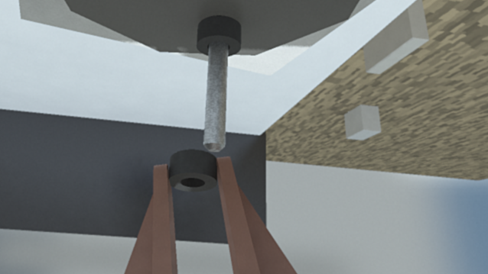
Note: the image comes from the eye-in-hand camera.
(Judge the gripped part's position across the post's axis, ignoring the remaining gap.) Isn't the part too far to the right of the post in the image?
No
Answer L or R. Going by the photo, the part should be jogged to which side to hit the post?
R
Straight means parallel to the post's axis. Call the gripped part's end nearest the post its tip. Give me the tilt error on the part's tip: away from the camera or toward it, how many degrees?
Away from the camera, 13°
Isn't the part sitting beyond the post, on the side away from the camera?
Yes
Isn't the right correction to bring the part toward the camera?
Yes
